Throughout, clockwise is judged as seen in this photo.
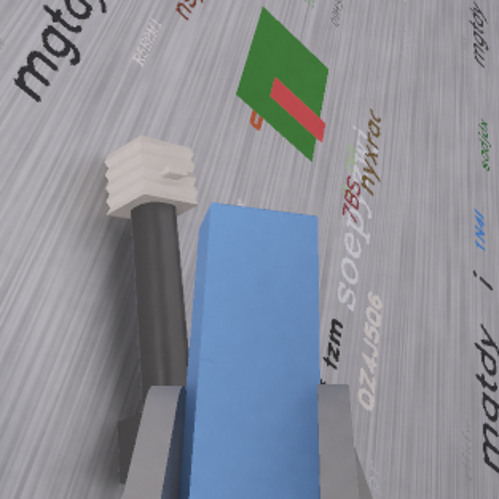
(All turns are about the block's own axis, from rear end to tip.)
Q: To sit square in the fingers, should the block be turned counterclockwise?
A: yes
